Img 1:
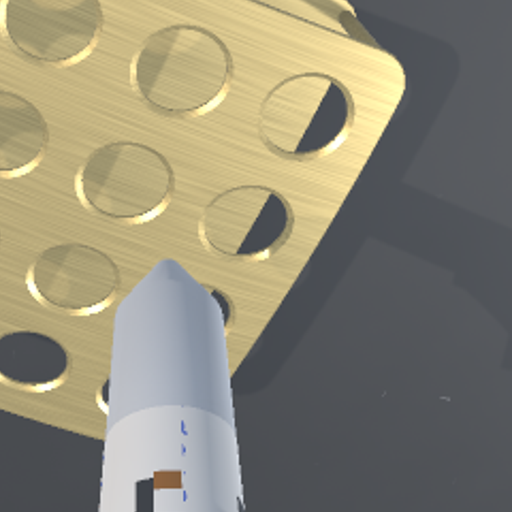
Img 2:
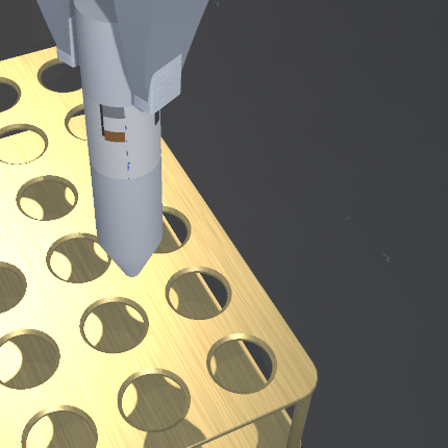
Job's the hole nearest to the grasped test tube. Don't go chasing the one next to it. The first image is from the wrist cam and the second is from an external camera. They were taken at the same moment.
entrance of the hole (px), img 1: (125, 184)
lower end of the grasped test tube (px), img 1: (167, 268)
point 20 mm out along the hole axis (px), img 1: (125, 225)
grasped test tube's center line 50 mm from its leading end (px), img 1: (170, 429)
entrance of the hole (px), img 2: (114, 324)
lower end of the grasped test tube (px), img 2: (132, 271)
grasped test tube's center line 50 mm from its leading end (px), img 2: (125, 164)
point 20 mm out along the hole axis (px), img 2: (112, 291)
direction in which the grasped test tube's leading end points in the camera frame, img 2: [-0.01, 0.69, 0.72]
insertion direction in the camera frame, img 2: [-0.05, 0.67, 0.74]
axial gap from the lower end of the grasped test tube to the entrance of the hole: 39.1 mm
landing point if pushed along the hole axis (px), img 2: (133, 337)
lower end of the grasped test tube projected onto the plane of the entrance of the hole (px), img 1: (160, 183)

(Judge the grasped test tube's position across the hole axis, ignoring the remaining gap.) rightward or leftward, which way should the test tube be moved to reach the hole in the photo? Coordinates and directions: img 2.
leftward

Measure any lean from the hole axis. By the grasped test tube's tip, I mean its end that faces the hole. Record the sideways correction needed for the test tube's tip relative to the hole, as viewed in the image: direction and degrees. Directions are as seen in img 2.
Left, 1.6°

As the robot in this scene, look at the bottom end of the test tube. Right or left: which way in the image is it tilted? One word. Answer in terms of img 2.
right

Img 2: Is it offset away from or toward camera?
Toward

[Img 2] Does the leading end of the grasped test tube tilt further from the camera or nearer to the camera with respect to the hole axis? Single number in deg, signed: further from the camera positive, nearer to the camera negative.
-1.2

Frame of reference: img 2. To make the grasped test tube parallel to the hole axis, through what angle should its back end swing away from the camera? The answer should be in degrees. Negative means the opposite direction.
-1.2

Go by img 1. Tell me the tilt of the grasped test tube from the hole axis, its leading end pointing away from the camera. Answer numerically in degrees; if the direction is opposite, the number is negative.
-0.2
